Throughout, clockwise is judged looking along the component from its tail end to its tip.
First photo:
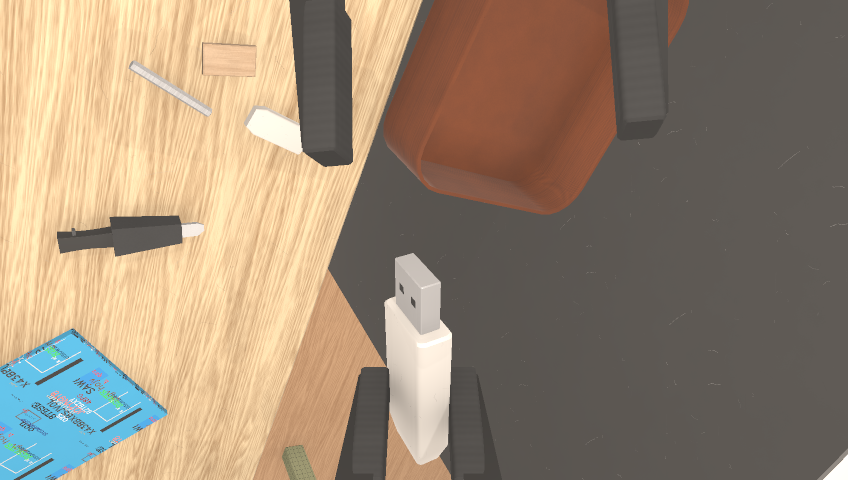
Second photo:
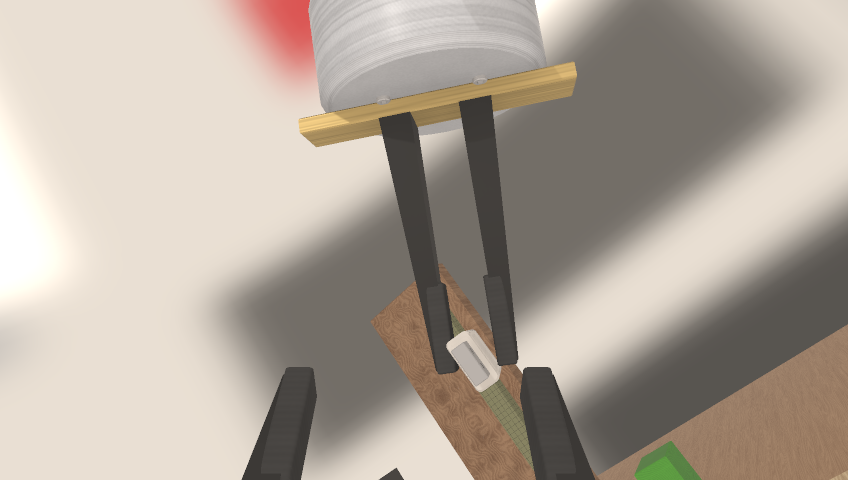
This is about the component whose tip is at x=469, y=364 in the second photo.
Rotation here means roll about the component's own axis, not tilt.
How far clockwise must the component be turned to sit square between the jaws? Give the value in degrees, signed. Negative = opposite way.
-27.2
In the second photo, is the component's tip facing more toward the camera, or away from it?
toward
